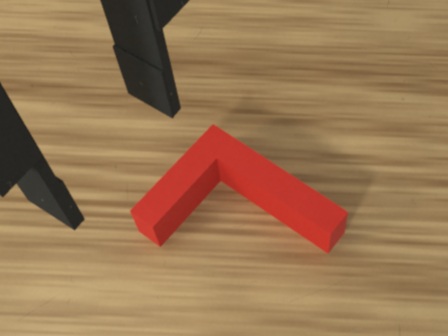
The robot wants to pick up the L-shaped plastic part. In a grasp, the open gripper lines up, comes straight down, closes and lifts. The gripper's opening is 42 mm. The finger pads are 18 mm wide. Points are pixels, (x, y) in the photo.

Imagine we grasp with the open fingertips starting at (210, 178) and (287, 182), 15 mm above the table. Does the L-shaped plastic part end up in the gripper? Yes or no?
No
